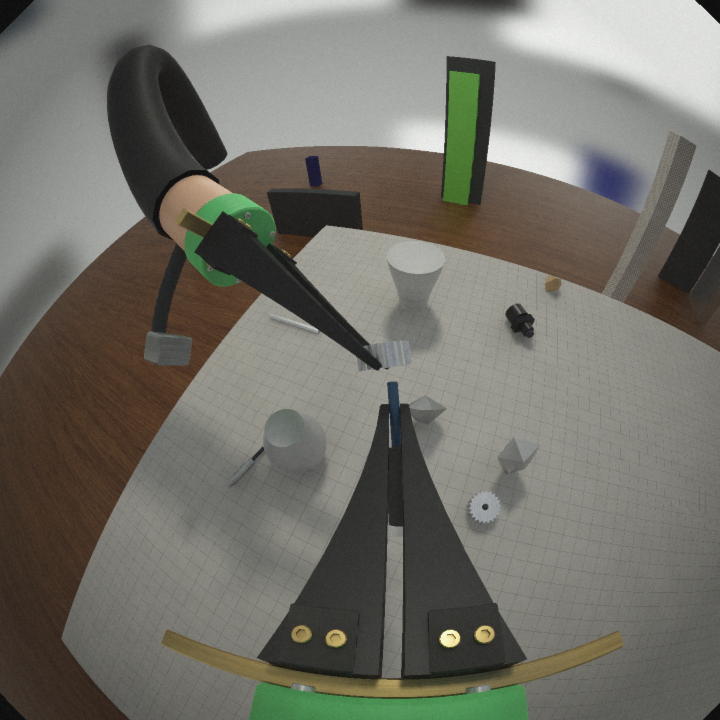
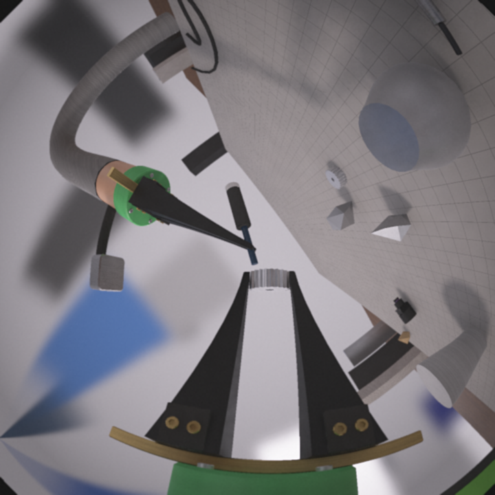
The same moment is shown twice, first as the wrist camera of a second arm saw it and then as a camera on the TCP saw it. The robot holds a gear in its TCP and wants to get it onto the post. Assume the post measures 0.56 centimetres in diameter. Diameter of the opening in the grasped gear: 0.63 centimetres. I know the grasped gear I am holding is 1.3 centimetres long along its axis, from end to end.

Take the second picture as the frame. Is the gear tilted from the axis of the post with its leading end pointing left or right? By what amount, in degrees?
right, 16°

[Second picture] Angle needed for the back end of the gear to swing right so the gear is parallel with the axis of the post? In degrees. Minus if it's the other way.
16

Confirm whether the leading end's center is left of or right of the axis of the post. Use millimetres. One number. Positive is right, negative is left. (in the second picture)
8.7

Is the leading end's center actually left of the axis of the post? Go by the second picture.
no

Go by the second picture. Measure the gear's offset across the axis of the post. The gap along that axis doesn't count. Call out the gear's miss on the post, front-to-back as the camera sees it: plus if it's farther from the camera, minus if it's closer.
-4.3 mm

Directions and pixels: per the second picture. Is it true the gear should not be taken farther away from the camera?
No
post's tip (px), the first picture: (392, 382)
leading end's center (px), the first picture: (385, 367)
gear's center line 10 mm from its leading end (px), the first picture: (382, 350)
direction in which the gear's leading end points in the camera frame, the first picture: [0.14, 0.99, -0.04]
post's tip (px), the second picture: (254, 264)
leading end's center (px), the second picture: (269, 273)
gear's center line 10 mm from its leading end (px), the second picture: (269, 286)
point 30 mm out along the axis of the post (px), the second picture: (265, 300)
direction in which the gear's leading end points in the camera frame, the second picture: [0.02, -0.95, 0.32]
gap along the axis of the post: 11.2 mm
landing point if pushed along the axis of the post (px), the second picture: (265, 259)
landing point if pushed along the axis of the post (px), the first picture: (386, 387)

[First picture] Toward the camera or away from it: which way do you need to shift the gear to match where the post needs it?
Toward
